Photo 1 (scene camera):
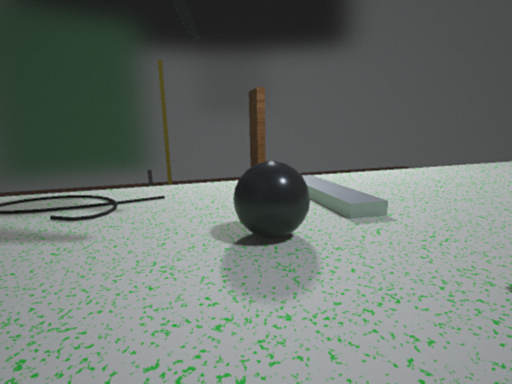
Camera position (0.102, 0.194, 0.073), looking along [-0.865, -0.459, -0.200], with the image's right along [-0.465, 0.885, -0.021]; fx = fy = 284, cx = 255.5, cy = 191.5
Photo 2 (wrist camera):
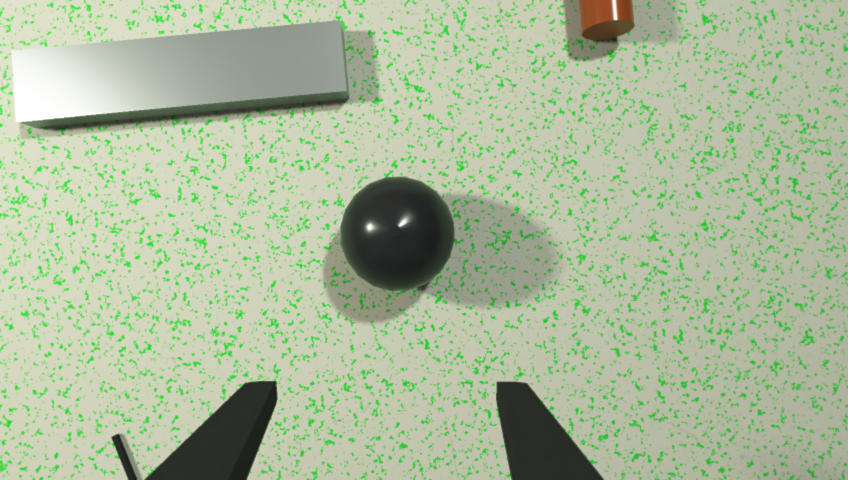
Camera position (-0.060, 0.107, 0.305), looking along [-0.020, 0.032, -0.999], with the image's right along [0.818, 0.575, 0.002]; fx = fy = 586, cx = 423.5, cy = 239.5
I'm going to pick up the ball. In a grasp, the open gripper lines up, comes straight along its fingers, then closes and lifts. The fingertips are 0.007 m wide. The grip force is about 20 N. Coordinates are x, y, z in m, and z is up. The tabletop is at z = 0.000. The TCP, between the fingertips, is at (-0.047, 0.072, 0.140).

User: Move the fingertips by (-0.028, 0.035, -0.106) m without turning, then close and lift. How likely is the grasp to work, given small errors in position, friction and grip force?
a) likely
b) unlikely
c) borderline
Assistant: c

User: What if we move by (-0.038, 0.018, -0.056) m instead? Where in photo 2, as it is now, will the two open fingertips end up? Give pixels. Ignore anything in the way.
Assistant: (260, 259) and (423, 259)

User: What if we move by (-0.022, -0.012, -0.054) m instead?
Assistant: (245, 350) and (410, 350)

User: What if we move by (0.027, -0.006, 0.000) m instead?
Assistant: (344, 464) and (564, 464)

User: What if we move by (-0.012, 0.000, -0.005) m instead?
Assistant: (248, 362) and (460, 362)
